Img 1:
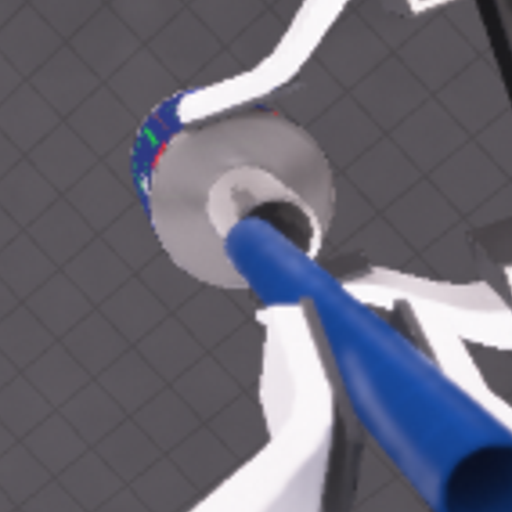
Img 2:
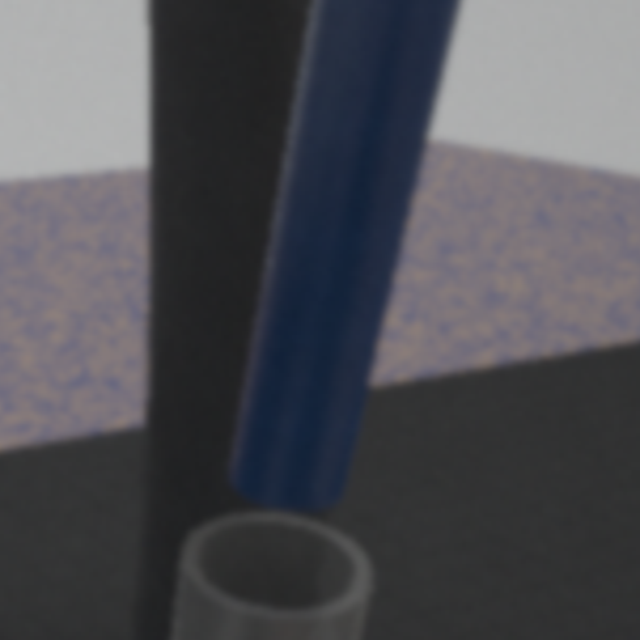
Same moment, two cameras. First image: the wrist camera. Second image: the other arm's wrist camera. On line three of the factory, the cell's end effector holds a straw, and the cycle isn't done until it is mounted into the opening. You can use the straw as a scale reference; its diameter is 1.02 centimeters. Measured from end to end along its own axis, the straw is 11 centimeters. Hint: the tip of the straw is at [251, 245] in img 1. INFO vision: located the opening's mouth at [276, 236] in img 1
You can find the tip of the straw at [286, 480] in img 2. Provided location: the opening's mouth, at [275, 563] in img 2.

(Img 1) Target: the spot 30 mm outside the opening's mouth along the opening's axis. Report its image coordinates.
[314, 278]

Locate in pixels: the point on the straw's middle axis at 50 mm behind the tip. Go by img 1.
[320, 314]

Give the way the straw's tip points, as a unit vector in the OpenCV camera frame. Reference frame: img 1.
[0.02, -0.13, 0.99]

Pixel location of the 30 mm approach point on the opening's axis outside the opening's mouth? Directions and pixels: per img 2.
[324, 253]

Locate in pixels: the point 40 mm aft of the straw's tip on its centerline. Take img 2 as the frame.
[380, 31]

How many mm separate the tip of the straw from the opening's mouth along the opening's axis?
5.5 mm

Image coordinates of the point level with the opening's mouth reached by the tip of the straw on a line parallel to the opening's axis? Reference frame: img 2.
[278, 529]

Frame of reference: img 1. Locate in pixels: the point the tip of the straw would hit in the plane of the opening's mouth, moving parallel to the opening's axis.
[246, 238]

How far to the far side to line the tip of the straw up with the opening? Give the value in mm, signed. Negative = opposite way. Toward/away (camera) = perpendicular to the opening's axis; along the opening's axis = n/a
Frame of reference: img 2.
-5.6

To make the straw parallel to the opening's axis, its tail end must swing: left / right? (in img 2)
left
